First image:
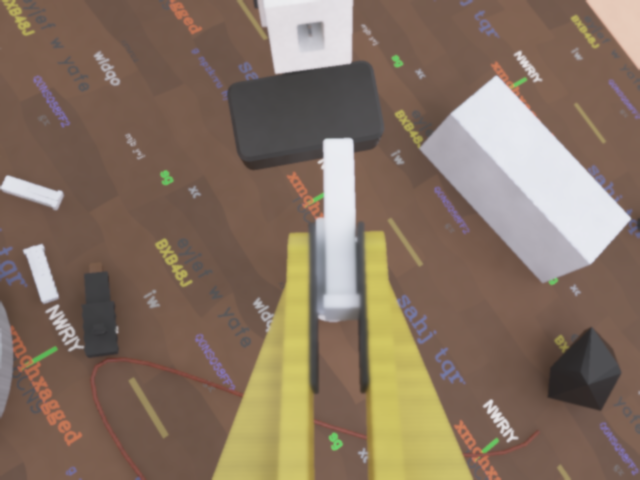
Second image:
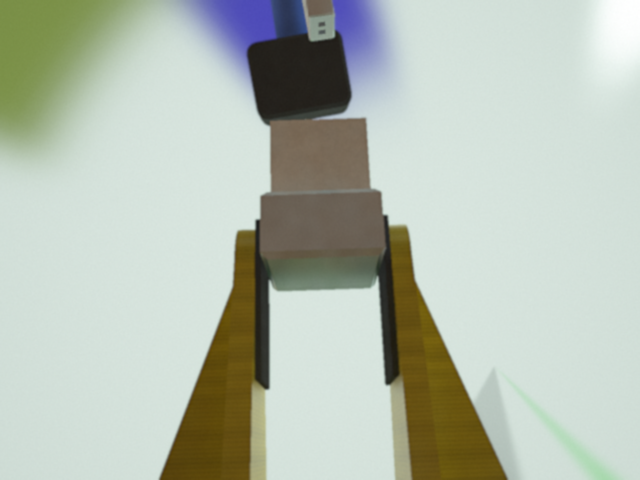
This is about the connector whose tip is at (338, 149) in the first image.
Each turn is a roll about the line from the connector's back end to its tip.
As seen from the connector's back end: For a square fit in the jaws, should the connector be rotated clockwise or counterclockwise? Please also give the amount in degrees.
0.0°
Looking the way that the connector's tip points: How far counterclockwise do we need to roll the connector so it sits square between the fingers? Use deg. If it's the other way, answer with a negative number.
0.0
